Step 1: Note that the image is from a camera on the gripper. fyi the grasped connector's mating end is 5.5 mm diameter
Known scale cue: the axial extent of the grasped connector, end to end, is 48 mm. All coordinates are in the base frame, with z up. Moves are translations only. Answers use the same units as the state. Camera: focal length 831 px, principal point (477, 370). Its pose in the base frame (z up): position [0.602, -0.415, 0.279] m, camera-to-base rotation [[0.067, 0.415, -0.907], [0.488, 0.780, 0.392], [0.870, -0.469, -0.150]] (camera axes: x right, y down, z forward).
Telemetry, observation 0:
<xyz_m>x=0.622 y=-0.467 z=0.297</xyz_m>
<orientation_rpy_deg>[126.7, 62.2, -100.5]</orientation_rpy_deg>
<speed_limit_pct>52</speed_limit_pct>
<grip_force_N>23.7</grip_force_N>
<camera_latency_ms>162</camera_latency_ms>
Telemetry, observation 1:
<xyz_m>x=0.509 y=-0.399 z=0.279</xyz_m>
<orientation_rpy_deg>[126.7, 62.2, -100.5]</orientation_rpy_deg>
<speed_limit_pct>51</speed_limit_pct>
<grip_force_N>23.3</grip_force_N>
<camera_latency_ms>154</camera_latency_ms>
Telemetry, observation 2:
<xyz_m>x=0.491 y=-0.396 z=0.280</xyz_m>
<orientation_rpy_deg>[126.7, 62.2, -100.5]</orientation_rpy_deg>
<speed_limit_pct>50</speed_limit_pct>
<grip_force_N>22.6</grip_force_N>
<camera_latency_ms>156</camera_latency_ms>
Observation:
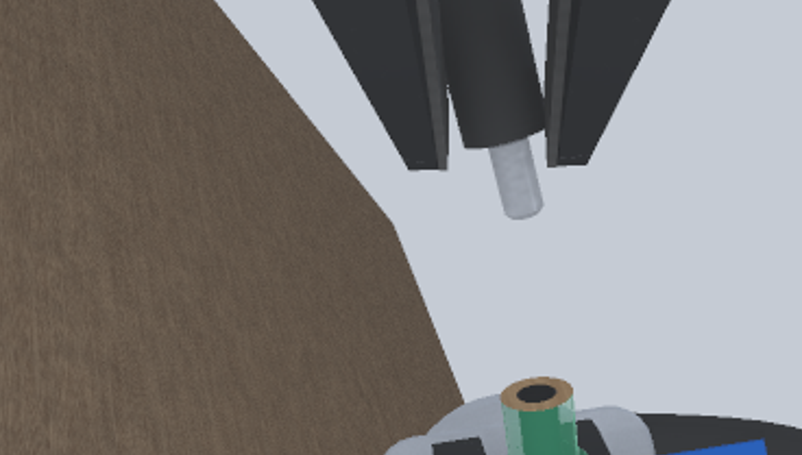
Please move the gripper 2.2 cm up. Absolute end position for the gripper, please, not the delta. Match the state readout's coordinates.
x=0.491 y=-0.396 z=0.302
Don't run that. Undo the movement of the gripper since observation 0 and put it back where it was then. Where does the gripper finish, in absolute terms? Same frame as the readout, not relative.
x=0.622 y=-0.467 z=0.297
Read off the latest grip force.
22.6 N
